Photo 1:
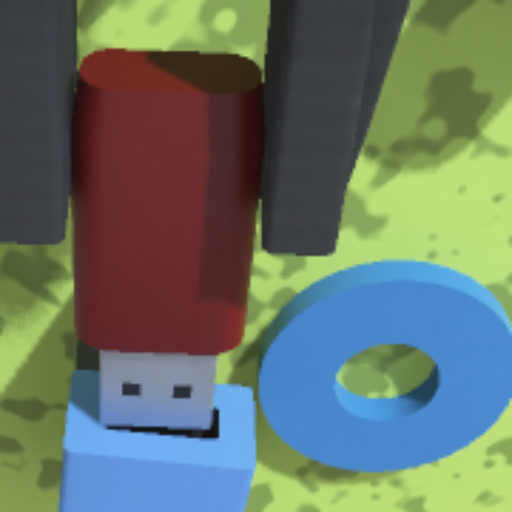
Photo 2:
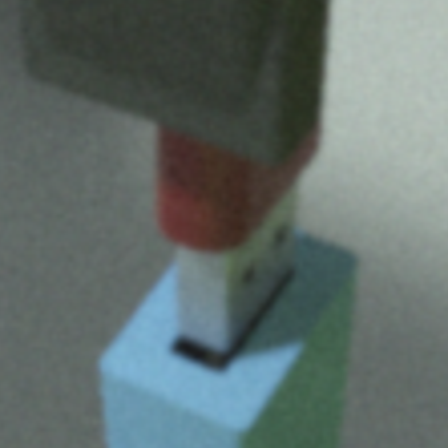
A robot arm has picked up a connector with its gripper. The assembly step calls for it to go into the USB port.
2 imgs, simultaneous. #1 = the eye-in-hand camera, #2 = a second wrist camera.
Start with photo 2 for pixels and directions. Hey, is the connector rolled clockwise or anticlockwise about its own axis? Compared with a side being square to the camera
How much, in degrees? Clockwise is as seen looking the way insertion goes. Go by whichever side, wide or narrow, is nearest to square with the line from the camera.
clockwise, 27.1 degrees
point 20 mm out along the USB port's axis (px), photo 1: (185,272)
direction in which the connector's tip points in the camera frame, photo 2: [-0.02, 0.66, 0.75]
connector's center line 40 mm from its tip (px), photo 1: (170,83)
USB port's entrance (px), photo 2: (233,309)
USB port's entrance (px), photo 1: (161,418)

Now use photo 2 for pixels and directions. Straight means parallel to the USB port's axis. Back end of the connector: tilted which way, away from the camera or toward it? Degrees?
Away from the camera, 5.0°

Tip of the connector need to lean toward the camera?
No
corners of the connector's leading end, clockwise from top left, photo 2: (247,243), (295,262), (225,355), (174,334)
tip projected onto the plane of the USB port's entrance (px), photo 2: (236,303)

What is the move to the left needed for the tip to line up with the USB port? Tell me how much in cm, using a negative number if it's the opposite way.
0.03
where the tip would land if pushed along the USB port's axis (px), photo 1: (155,418)
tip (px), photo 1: (155,413)
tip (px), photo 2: (236,297)
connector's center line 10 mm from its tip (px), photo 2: (240,205)
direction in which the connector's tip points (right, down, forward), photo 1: [-0.02, 0.66, 0.75]

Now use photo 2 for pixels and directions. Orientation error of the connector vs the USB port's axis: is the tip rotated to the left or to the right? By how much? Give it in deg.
left, 0.9 degrees

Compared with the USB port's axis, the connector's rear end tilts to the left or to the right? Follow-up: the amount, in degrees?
right, 0.9 degrees
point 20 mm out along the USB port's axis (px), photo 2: (235,131)
